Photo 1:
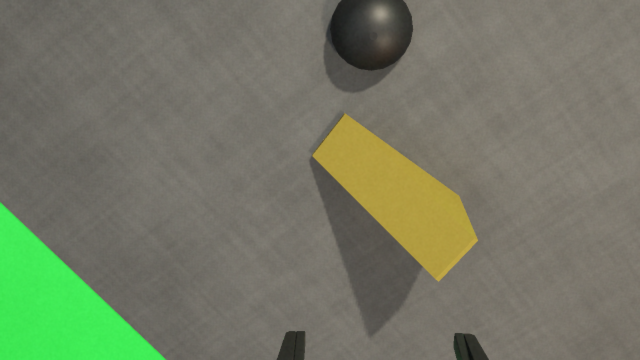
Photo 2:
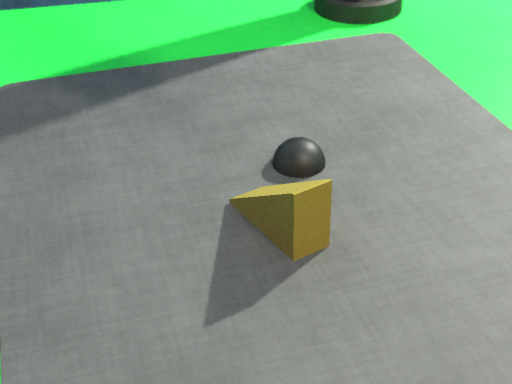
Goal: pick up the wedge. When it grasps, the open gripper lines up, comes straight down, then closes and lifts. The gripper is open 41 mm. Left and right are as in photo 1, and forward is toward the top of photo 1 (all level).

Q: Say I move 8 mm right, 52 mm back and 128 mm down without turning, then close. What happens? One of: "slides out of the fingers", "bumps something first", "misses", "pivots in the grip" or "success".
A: misses

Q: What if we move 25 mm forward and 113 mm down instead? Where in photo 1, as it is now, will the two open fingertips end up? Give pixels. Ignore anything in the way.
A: (318, 124) and (414, 125)

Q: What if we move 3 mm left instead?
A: (293, 336) and (441, 338)

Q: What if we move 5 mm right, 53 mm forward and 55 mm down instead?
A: (327, 99) and (453, 100)
